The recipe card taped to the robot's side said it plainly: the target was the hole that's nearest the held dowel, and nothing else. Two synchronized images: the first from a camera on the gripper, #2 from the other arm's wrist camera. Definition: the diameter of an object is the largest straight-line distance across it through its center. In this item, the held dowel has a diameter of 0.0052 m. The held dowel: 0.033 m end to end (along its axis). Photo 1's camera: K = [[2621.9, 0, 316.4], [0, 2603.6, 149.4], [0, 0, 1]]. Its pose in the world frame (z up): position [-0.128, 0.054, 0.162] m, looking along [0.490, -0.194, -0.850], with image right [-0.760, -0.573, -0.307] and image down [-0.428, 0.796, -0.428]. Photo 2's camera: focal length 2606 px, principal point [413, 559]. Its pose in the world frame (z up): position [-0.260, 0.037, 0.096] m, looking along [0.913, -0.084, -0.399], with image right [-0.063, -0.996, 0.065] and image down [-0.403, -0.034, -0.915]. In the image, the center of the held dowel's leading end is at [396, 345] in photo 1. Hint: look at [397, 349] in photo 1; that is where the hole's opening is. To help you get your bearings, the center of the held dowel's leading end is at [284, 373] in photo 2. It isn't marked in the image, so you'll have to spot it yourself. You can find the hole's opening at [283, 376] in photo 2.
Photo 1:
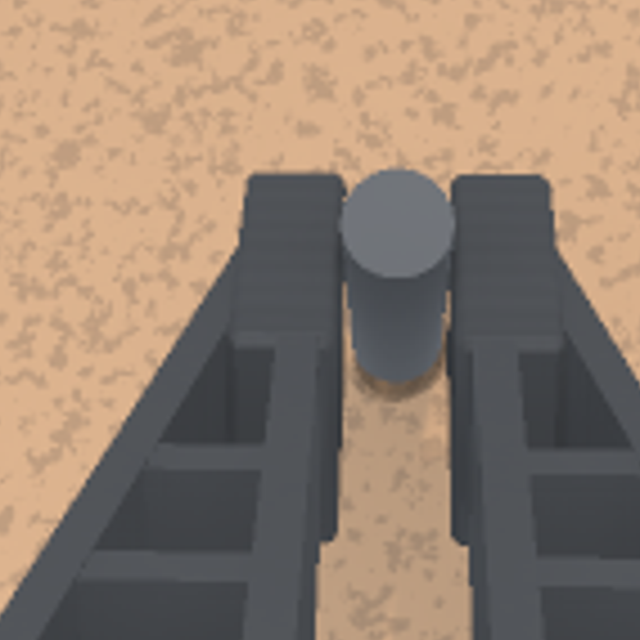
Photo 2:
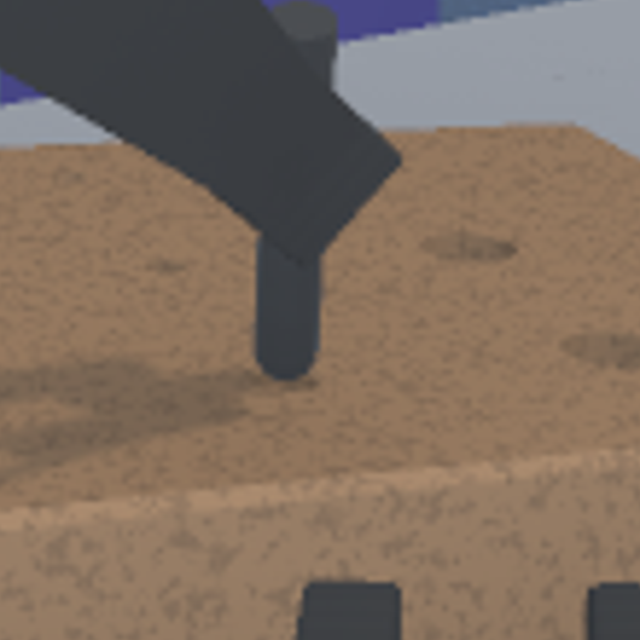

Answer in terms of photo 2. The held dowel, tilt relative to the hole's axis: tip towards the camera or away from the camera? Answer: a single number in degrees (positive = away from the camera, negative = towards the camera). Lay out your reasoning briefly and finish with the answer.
If it were straight, the held dowel would be seen about 70° from end-on
It's seen about 50° from end-on
Its upper end leans 70 - 50 = 20° towards the camera, so its tip points away from the camera
Answer: +20

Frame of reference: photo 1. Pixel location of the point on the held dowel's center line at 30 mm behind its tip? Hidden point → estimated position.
[397, 238]

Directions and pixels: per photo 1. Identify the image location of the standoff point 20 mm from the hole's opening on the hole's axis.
[288, 209]

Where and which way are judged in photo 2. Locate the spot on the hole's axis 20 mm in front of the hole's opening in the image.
[294, 136]

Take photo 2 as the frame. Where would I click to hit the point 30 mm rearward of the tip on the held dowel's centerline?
[300, 60]

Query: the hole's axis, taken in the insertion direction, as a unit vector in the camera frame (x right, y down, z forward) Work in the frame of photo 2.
[-0.06, 0.91, 0.40]

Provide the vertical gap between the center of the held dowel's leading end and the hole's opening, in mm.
0.3 mm

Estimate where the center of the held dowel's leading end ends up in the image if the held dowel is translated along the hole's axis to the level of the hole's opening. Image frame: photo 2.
[284, 376]

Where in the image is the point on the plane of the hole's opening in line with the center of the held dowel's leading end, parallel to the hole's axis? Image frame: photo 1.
[397, 346]

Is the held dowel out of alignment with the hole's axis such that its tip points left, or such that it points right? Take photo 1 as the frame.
Left

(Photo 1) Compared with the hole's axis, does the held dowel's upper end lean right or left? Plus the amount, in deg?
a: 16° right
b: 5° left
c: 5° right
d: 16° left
a
